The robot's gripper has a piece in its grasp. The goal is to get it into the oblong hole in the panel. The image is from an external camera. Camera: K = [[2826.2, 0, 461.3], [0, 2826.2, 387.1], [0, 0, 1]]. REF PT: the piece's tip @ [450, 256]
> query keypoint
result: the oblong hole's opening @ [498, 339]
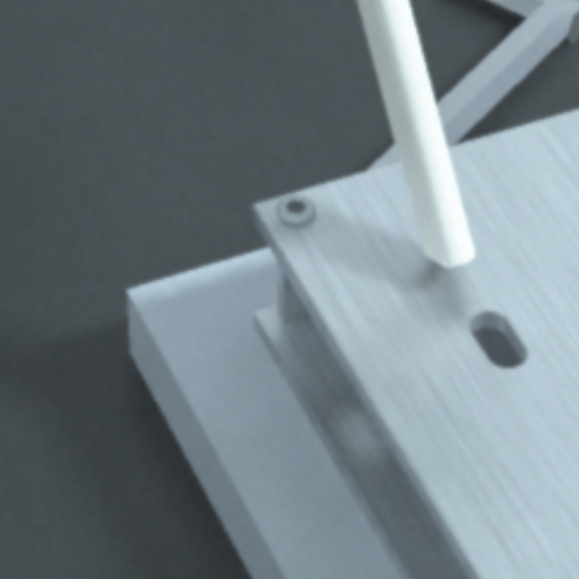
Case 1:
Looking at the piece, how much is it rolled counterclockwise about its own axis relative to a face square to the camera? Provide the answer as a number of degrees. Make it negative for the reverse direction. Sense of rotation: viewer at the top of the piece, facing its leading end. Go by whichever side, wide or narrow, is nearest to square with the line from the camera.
17

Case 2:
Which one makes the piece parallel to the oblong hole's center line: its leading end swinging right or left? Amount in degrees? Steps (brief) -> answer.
Leading end at [450, 256]
30 mm back along its center line: [403, 80]
If it were straight, that would be at [458, 117]
The difference has a component of 58.5 px left
At about 6.46 px/mm, that's 58.5 / 6.46 = 9.1 mm
Its top leans asin(9.1 / 30) = 18° that way, so its leading end points right
=> 18° left

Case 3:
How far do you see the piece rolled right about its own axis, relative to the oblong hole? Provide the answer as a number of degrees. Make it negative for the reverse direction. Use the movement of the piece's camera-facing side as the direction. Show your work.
Across its leading end, its midline runs from [436, 261] to [463, 252]
Matched to the oblong hole, that would run from [437, 261] to [463, 252]
So it's rolled about 1° left
=> -1

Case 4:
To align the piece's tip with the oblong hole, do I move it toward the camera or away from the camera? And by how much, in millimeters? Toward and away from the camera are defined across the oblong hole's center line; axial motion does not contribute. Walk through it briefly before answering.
Leading end at [450, 256], oblong hole at [498, 339]
Gap along the axis ≈ 4.0 mm
Pushed straight in, it lands at [449, 274]
Its miss has a component of 61.7 px away from the camera
Scale that way ≈ 4.48 px/mm
Offset = 61.7 / 4.48 = 13.8 mm
=> 13.8 mm toward

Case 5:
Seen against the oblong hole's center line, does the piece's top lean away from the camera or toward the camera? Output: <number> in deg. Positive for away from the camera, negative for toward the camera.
26

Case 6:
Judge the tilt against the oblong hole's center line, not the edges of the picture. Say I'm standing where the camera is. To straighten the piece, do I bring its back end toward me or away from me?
Toward

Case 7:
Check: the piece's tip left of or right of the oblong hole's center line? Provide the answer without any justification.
Left

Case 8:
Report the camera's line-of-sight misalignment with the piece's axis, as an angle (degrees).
73

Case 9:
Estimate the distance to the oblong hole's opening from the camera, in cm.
44.7 cm

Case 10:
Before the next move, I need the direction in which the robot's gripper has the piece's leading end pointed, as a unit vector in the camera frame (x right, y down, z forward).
[0.24, 0.91, 0.34]

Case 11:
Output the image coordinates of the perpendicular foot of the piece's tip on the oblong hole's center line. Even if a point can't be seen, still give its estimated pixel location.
[499, 322]
